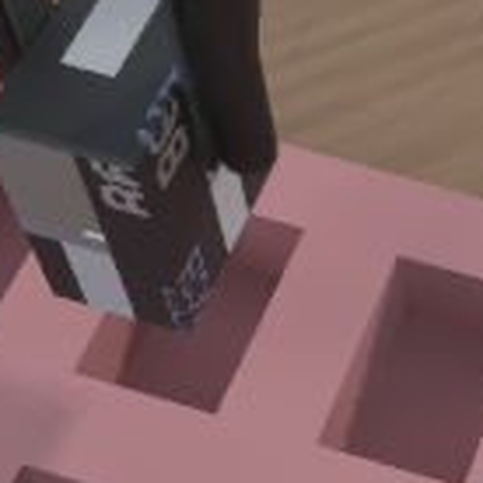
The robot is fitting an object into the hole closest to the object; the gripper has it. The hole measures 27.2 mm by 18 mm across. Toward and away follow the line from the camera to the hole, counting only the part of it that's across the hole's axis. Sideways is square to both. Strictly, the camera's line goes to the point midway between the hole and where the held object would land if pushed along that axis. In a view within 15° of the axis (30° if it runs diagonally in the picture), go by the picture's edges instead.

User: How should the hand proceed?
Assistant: It's lined up and straight, so guide it straight in.
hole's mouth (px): (192, 298)
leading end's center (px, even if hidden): (170, 226)
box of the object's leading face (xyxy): [62, 129, 272, 331]
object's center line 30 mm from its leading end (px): (116, 55)

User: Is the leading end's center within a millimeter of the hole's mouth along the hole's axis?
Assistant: no
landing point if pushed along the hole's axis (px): (194, 300)
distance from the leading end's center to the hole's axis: 0 mm
